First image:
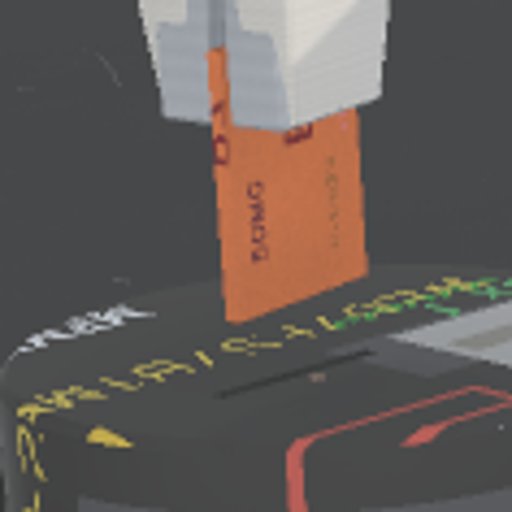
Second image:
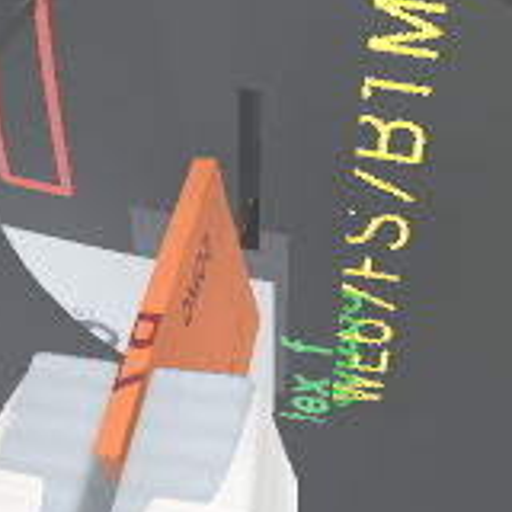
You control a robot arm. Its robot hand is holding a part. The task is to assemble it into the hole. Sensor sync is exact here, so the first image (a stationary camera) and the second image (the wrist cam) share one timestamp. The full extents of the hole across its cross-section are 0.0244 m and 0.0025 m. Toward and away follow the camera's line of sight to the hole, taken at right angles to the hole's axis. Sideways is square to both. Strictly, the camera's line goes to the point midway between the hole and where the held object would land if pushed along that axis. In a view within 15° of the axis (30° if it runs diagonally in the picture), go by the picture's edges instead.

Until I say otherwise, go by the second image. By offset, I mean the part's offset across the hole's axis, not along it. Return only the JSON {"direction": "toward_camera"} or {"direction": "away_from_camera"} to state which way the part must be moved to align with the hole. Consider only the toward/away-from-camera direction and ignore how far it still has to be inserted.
{"direction": "toward_camera"}
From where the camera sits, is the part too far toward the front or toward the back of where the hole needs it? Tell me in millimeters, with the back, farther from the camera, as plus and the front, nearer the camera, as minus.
+1 mm
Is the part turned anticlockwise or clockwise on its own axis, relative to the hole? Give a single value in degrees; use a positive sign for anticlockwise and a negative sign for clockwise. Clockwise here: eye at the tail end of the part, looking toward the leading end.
10.6
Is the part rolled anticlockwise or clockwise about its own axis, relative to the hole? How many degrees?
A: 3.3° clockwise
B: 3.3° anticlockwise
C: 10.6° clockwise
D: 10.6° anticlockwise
D
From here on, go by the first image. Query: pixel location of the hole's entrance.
[294, 373]
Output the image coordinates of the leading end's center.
[297, 298]
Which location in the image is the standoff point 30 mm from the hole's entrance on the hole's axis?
[277, 124]
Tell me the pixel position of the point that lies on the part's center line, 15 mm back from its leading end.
[288, 173]
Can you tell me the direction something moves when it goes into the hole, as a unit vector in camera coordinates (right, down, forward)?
[0.07, 0.92, 0.40]
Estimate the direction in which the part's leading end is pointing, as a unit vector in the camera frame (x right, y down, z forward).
[0.07, 0.92, 0.40]
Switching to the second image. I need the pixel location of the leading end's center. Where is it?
[230, 243]
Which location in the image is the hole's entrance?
[248, 176]
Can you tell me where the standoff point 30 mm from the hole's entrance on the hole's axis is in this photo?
[180, 411]
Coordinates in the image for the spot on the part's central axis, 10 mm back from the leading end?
[207, 320]
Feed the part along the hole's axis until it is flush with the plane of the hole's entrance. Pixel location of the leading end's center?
[248, 183]
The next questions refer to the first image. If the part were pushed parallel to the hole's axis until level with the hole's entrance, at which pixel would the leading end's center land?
[302, 371]
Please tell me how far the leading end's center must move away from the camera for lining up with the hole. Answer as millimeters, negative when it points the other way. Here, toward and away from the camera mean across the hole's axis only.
-1
